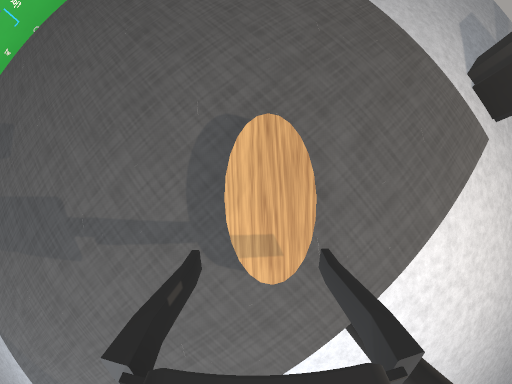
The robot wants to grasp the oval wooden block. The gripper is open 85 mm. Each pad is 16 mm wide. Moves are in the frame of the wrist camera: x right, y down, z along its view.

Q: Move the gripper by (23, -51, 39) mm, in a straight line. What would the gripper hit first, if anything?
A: The oval wooden block
